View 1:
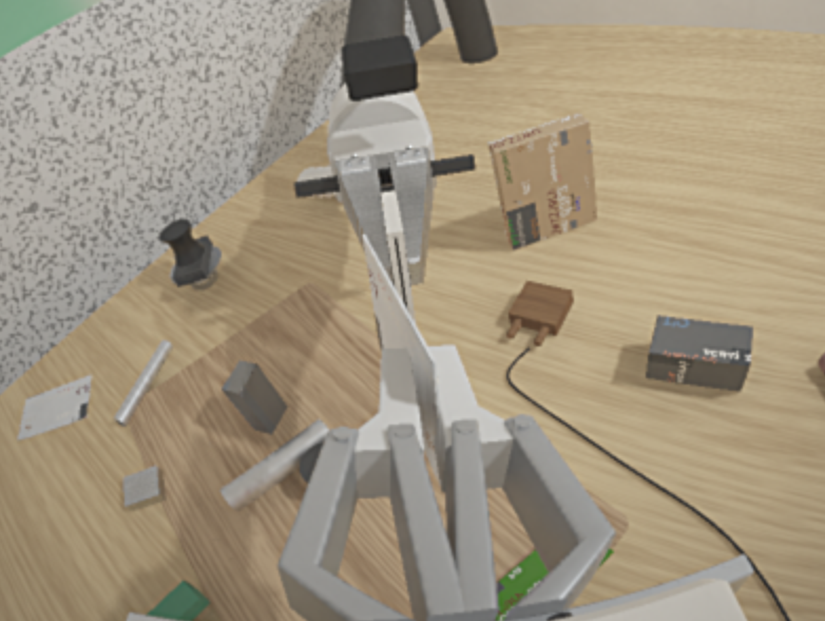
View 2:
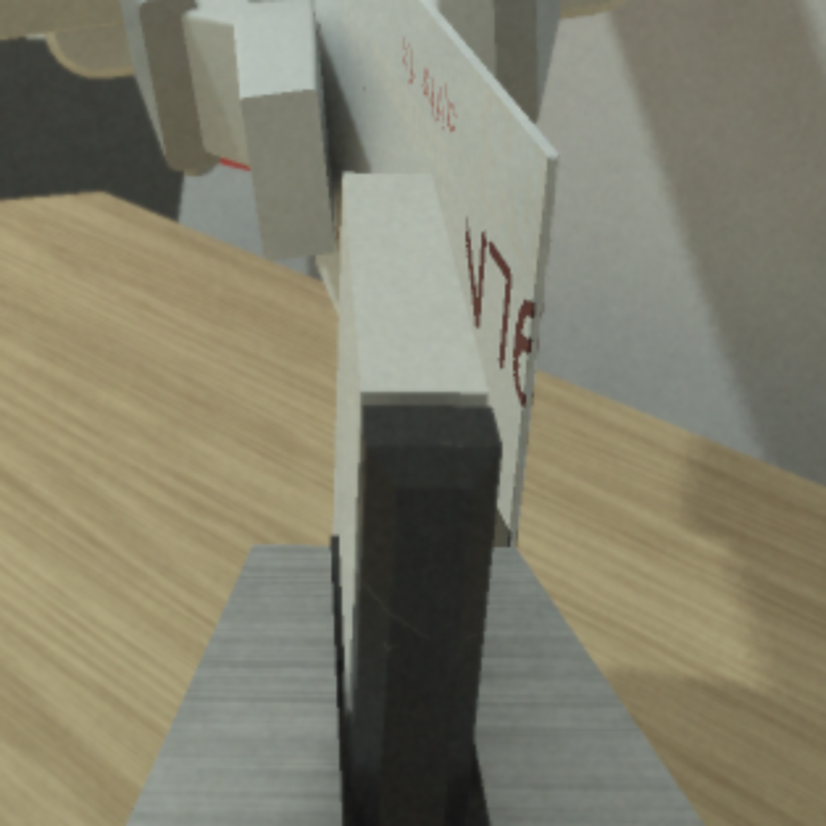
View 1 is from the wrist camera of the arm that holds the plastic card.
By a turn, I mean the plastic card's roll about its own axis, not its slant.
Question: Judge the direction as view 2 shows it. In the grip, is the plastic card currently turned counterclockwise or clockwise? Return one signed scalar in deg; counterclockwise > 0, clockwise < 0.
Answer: -6
